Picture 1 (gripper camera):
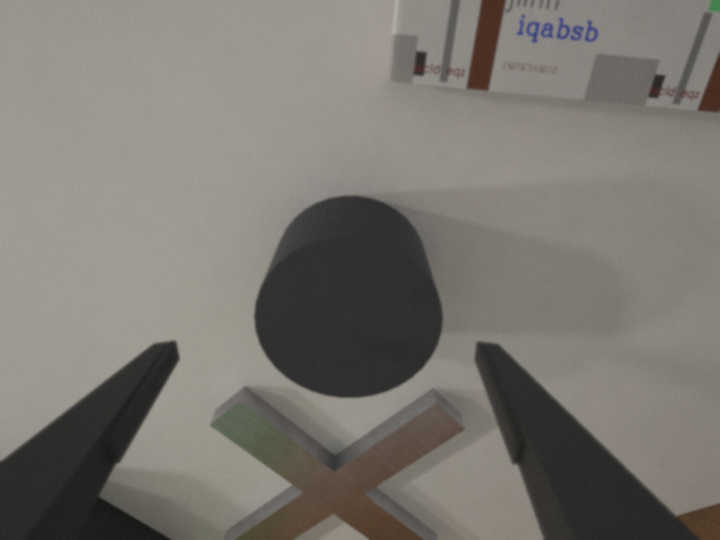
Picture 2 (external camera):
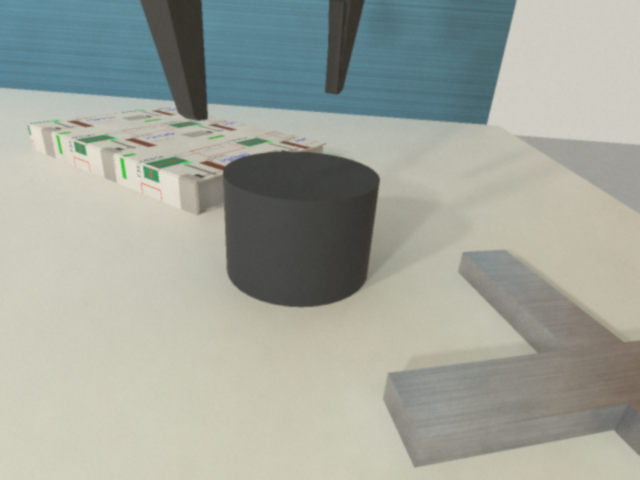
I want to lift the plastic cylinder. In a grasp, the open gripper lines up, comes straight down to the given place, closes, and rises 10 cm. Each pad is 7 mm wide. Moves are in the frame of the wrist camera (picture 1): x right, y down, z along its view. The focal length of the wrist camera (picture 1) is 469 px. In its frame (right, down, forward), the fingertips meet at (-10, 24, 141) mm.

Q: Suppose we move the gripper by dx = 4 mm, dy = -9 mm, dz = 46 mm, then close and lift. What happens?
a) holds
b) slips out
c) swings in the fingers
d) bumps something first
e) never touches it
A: a

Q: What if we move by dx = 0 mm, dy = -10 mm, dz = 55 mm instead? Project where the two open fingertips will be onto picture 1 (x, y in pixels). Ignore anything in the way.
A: (229, 302) and (442, 302)

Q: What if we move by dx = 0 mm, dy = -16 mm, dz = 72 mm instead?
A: (240, 287) and (435, 288)

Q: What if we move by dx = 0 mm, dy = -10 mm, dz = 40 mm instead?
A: (219, 306) and (449, 306)

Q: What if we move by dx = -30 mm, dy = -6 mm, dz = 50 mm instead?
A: (153, 314) and (372, 315)
